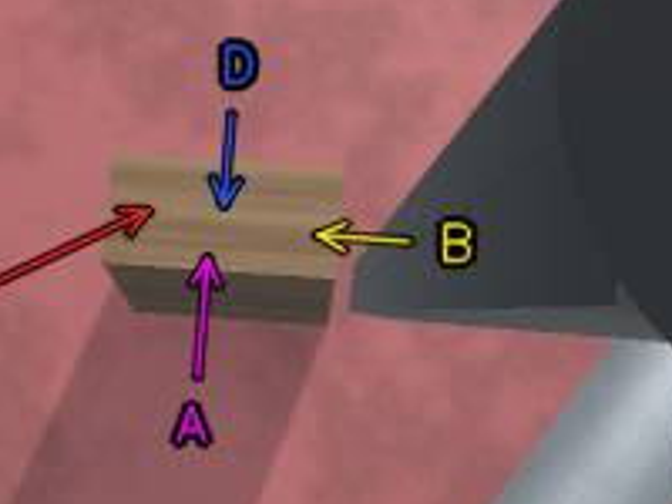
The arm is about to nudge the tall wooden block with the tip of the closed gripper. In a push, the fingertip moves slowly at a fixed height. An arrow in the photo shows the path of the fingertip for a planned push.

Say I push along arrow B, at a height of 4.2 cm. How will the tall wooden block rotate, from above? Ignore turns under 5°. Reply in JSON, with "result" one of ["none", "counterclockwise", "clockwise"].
{"result": "none"}
